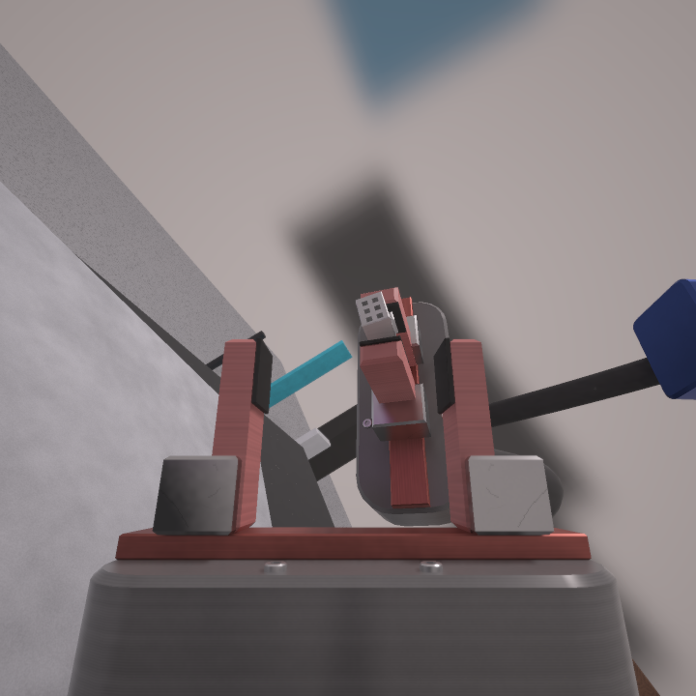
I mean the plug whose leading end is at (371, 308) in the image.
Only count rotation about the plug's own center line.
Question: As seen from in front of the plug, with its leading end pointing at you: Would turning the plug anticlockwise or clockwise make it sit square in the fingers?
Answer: clockwise

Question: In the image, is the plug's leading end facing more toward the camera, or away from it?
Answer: toward
